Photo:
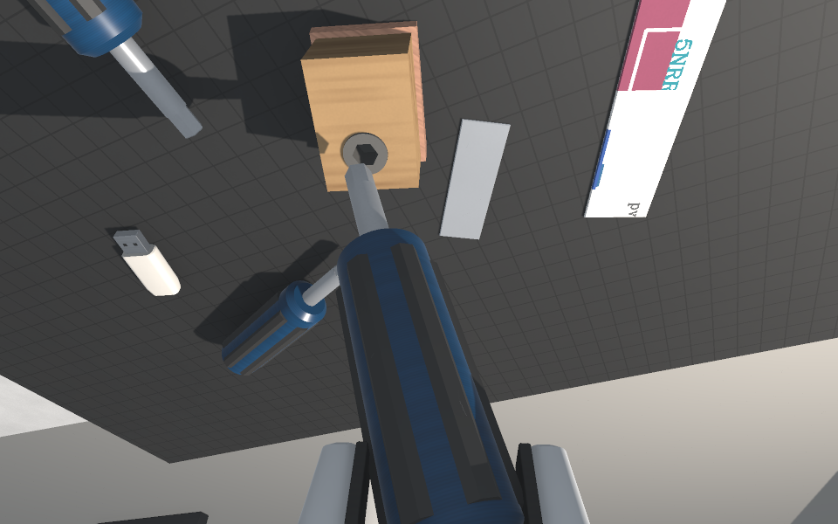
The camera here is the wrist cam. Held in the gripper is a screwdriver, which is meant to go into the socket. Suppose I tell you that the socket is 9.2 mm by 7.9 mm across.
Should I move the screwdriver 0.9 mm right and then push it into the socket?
No. Swing the screwdriver's tail end 18° left and 4° toward the camera, pivoting on its tip. Roll it 2° counterclockwise, as seen from its tail end. Then make that move, and guide it straight in.
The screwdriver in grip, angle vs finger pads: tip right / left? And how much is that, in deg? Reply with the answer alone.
left, 16°
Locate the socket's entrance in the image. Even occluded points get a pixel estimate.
(365, 154)
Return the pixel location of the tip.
(357, 172)
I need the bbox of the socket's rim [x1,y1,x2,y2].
[352, 144, 377, 165]
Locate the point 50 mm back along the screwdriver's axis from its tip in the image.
(389, 286)
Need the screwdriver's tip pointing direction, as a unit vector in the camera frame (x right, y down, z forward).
[-0.25, -0.71, 0.66]
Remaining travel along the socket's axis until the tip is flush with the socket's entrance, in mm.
14.3 mm
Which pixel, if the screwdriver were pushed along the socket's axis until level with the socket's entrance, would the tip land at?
(362, 153)
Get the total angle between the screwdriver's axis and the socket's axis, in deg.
19°
